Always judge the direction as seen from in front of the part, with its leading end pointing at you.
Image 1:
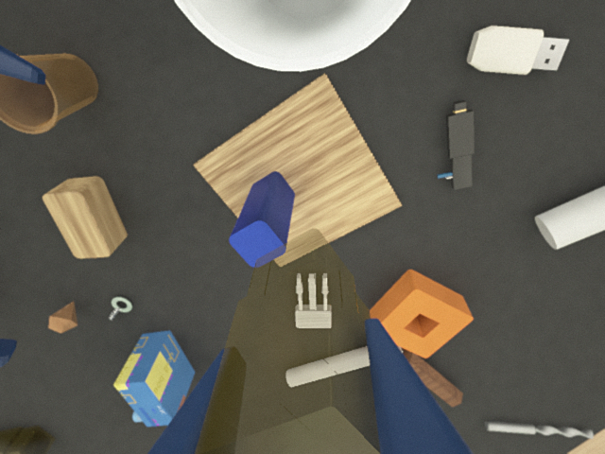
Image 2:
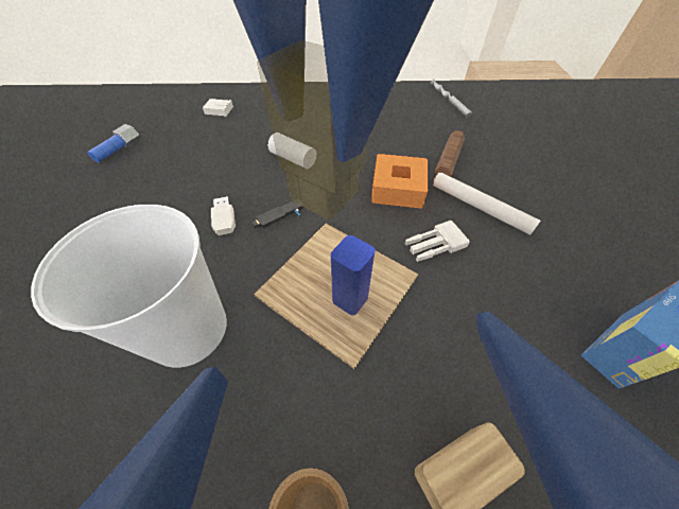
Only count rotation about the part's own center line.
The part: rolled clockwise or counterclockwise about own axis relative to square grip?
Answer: Clockwise
